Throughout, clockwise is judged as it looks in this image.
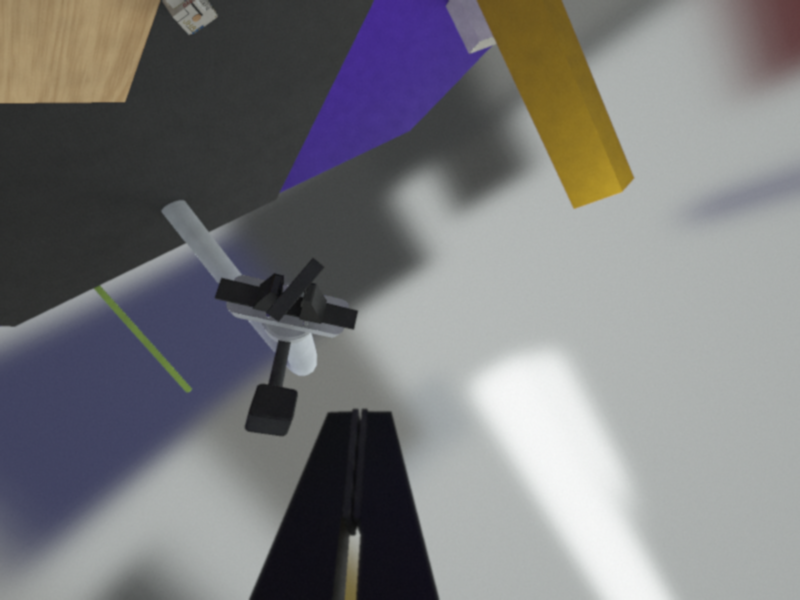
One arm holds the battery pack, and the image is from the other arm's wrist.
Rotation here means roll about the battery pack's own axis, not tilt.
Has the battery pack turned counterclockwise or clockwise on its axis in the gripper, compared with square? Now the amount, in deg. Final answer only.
clockwise, 24.7°
